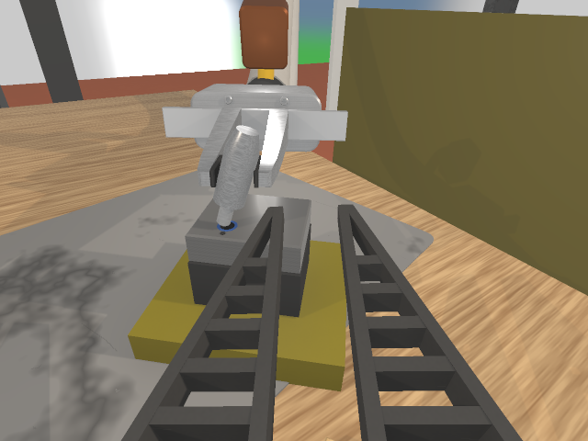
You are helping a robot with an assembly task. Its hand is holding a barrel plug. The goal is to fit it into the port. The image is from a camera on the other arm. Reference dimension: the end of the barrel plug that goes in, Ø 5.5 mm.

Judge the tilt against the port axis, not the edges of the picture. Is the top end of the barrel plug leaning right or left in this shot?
Right.

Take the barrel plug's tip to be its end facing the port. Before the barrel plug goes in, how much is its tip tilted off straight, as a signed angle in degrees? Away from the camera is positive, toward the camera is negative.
+4°

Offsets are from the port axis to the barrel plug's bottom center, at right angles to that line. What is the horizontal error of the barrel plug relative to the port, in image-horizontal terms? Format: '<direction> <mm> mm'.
left 2 mm
